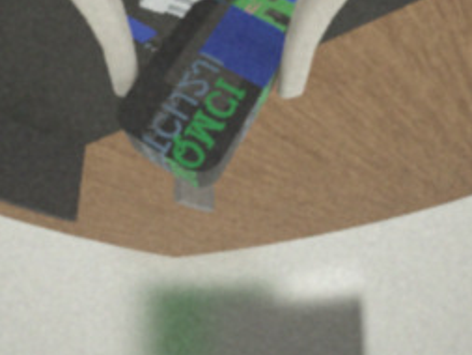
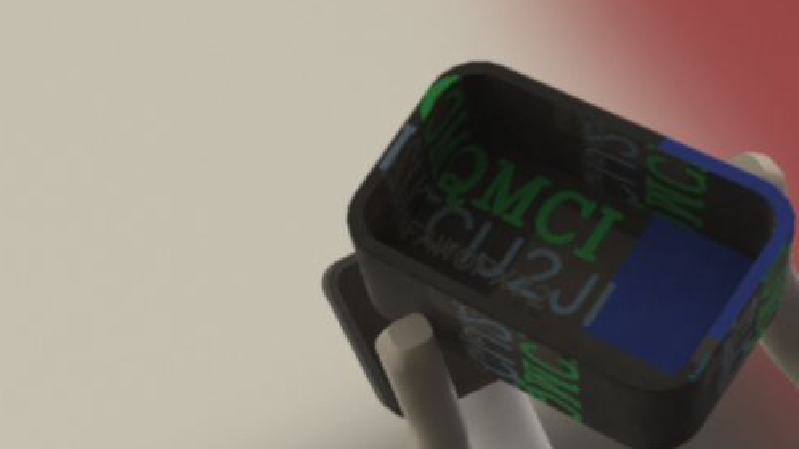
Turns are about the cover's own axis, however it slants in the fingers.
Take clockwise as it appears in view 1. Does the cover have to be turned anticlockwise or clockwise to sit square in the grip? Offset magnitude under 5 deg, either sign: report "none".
anticlockwise
